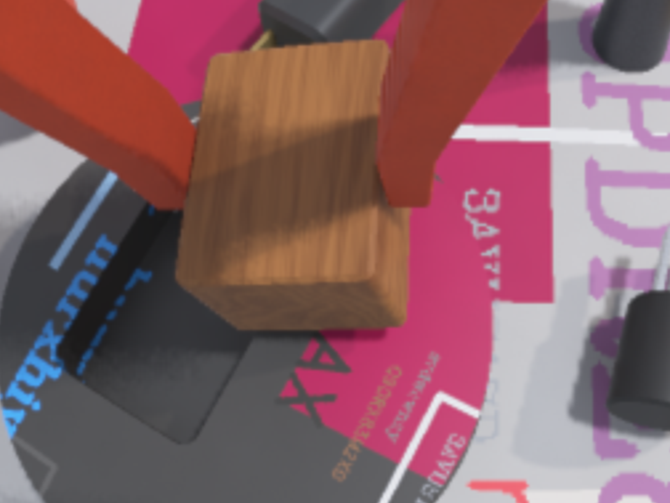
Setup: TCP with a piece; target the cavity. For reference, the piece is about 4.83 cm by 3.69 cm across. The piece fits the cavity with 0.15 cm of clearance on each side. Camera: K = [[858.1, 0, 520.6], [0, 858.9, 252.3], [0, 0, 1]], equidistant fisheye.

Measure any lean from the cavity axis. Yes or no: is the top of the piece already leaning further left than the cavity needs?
yes
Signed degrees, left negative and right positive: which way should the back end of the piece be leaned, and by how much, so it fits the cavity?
+8°
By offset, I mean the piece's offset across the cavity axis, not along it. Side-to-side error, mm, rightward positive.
33.6 mm
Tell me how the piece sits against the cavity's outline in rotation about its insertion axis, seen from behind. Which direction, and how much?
Counterclockwise, 27 degrees
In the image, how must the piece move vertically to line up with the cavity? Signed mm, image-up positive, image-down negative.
-17.5 mm
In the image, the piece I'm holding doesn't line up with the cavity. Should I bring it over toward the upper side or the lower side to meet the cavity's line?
lower
